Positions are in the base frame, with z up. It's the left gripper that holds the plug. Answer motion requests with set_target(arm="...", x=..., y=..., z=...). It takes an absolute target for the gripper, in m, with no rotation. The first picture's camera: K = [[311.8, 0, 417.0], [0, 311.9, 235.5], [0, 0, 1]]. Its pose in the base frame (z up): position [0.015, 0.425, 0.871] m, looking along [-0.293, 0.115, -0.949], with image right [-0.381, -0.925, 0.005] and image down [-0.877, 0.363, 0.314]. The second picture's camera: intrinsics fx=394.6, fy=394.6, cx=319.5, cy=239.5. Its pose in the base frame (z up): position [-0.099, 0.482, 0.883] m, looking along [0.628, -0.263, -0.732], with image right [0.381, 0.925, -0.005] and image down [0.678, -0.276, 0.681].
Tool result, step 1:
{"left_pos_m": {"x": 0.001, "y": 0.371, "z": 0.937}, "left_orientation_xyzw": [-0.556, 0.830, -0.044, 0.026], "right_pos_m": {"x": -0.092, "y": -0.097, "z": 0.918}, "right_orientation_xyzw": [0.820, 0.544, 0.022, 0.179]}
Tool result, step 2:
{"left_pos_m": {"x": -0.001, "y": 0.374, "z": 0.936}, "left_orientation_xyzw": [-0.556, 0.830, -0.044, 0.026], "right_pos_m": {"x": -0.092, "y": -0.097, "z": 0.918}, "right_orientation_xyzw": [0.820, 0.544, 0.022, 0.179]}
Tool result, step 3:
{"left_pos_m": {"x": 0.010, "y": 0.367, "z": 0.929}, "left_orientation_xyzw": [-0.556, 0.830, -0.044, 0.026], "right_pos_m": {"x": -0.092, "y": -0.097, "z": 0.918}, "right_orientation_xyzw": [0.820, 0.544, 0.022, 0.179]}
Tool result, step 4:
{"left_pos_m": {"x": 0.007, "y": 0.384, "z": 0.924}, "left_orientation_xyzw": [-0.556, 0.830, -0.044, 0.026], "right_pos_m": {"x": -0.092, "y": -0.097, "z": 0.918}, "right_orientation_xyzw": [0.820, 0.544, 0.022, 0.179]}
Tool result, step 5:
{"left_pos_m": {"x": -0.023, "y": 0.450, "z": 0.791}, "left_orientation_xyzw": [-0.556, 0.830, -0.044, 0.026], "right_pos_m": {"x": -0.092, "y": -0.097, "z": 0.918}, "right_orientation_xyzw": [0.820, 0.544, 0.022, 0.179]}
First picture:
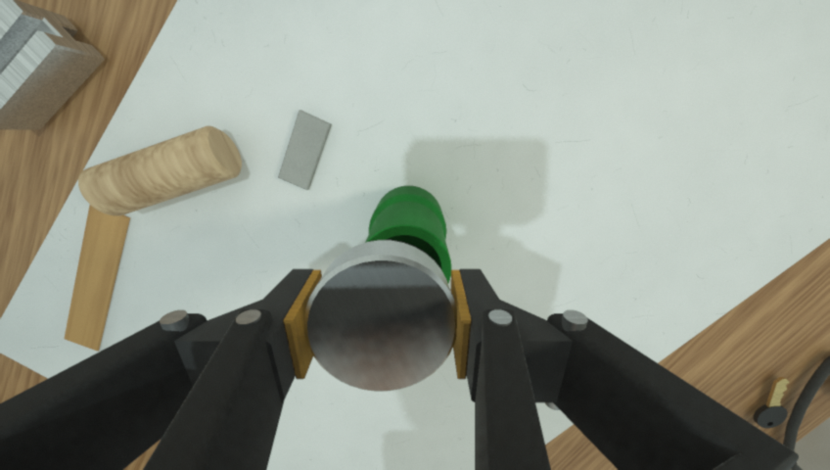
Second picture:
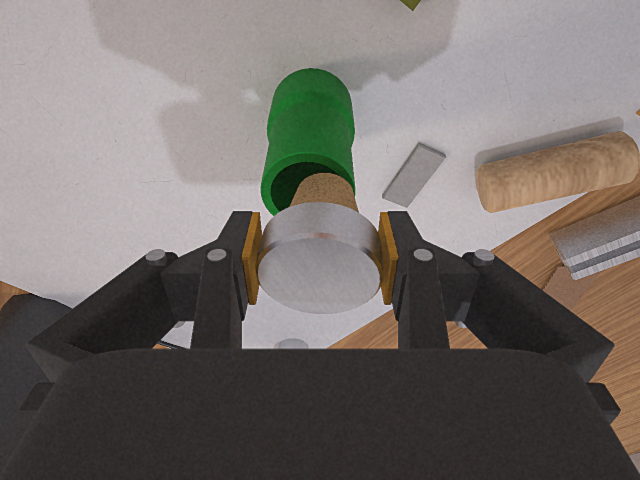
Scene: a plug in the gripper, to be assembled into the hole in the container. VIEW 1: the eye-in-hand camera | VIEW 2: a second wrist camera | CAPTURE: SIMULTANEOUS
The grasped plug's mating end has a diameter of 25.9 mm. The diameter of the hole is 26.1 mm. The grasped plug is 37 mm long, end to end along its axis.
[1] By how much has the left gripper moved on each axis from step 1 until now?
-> {"x": -0.024, "y": 0.079, "z": -0.146}
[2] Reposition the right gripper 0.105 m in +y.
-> set_target(arm="right", x=-0.092, y=0.008, z=0.918)
